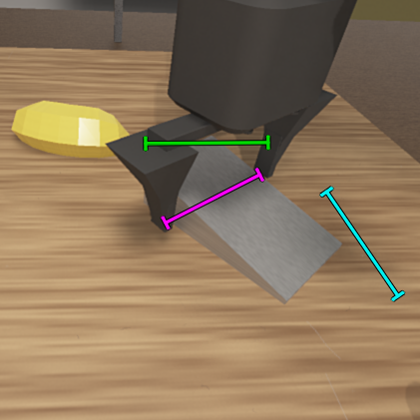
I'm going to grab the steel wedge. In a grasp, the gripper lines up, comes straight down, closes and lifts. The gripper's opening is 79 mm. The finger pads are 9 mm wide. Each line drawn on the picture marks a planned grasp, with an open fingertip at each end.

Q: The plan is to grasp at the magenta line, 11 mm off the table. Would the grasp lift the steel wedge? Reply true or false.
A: true
